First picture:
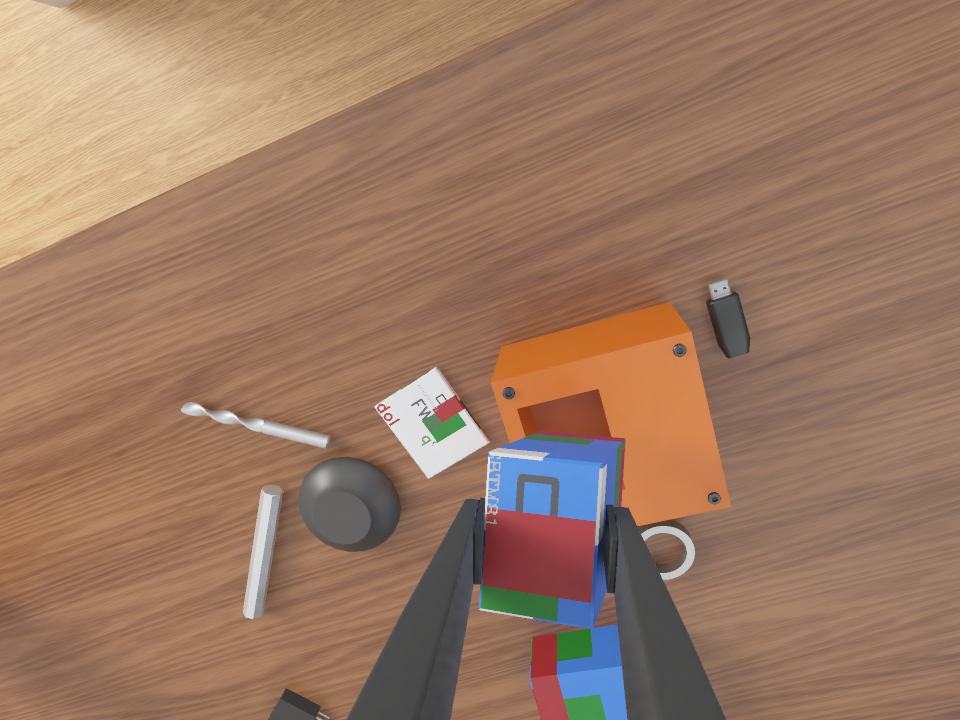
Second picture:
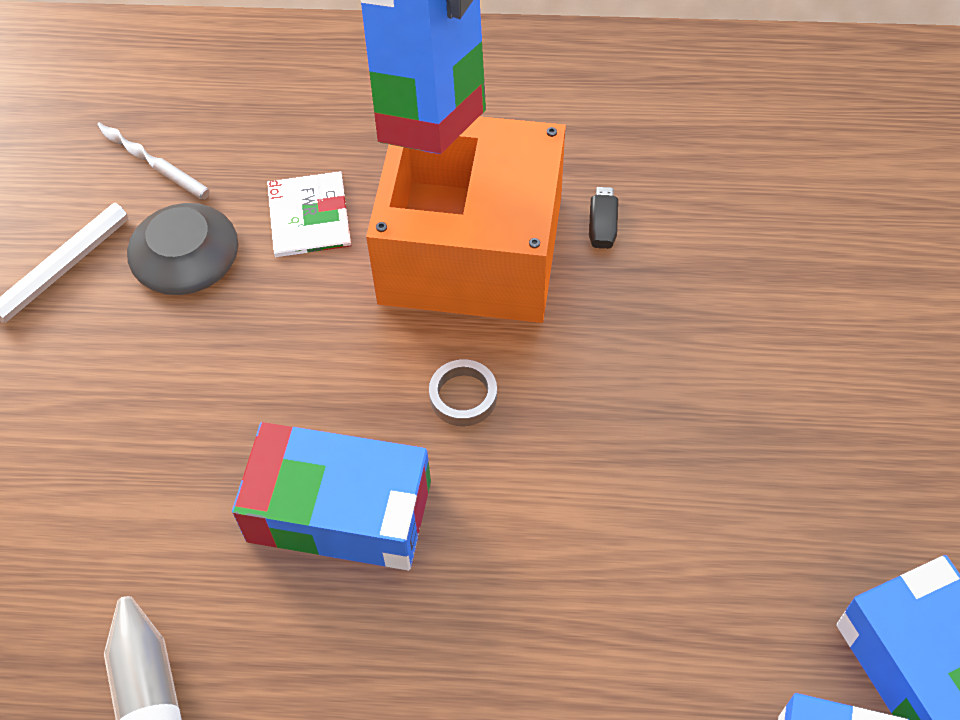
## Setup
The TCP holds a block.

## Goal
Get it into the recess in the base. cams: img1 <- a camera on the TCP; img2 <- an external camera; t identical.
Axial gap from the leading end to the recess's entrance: 31 mm

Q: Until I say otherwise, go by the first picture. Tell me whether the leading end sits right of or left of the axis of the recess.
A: Right
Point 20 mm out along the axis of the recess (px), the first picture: (572, 473)
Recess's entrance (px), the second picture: (434, 171)
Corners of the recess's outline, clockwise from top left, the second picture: (407, 131), (478, 137), (463, 214), (389, 207)
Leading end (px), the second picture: (432, 127)
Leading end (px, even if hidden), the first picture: (579, 492)

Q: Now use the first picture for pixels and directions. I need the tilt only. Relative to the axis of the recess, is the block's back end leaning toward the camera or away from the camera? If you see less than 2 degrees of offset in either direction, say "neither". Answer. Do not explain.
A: Toward

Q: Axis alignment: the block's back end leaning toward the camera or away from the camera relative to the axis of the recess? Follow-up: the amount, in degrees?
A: Toward, 19 degrees
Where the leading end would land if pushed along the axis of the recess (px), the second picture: (436, 176)
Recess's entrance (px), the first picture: (571, 449)

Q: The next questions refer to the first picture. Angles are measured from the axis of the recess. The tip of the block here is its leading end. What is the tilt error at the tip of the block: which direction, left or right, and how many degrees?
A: Right, 9°

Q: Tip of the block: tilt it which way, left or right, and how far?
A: 9° to the left
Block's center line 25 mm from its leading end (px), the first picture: (567, 506)
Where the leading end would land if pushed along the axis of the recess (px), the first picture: (577, 454)

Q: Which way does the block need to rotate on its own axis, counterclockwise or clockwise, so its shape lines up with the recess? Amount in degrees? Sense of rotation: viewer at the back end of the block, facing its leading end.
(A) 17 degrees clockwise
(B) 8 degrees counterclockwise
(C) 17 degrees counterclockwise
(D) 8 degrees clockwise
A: C

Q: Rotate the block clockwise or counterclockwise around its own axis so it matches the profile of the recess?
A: Counterclockwise
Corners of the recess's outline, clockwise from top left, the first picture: (516, 408), (598, 388), (625, 489), (546, 506)
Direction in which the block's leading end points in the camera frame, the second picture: [0.06, 0.79, 0.61]

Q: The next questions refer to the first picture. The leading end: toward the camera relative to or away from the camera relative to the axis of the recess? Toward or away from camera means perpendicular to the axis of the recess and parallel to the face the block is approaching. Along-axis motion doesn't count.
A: Away
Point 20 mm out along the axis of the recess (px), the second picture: (432, 140)
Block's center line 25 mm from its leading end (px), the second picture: (427, 69)

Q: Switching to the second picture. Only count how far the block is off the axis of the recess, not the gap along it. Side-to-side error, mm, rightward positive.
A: 1 mm

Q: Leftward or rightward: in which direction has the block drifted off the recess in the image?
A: Rightward
